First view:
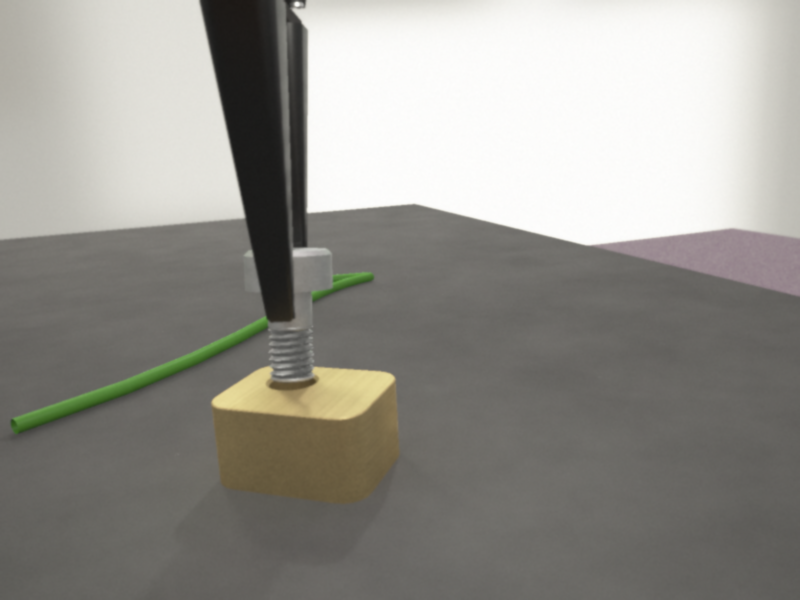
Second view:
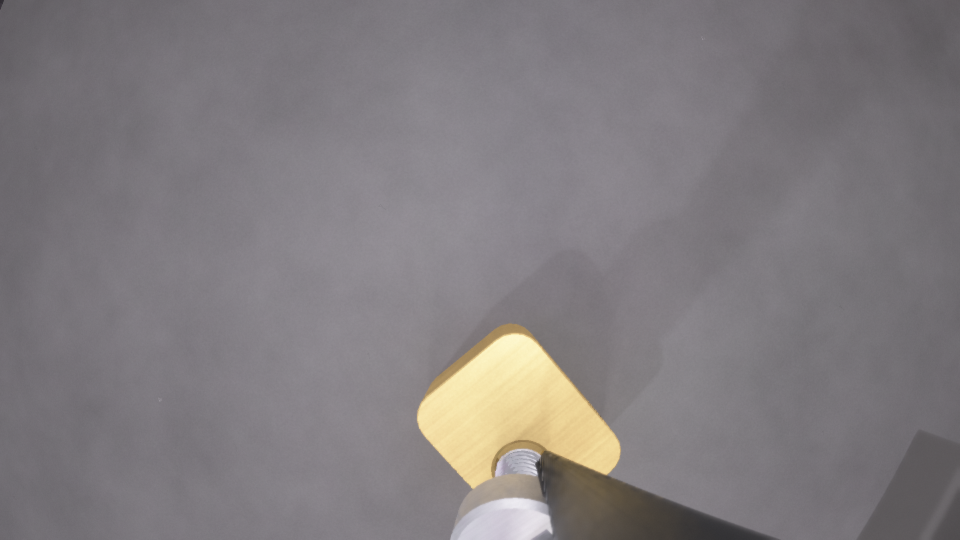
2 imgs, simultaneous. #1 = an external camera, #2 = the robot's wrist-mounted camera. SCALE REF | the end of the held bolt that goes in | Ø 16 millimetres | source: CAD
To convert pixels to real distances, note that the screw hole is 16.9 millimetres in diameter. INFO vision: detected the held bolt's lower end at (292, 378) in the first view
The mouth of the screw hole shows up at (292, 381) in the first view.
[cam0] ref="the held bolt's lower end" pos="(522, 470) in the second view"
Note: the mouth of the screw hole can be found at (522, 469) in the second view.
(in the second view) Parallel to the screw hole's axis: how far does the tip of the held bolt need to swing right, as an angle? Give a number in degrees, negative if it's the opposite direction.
-6
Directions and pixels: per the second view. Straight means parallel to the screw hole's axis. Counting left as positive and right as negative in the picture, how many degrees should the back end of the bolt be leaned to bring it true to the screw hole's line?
-6°
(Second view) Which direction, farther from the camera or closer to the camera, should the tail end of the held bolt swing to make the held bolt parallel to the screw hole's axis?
closer
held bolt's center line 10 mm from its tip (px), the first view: (291, 350)
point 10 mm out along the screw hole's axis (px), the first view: (290, 354)
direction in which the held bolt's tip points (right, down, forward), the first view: [0.02, 0.99, 0.12]
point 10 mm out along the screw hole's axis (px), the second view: (524, 481)
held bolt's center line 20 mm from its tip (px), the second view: (520, 503)
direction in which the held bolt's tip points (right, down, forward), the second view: [0.09, -0.09, 0.99]
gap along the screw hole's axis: 1.1 mm
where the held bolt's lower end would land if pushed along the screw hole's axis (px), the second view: (522, 469)
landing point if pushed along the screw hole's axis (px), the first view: (292, 380)
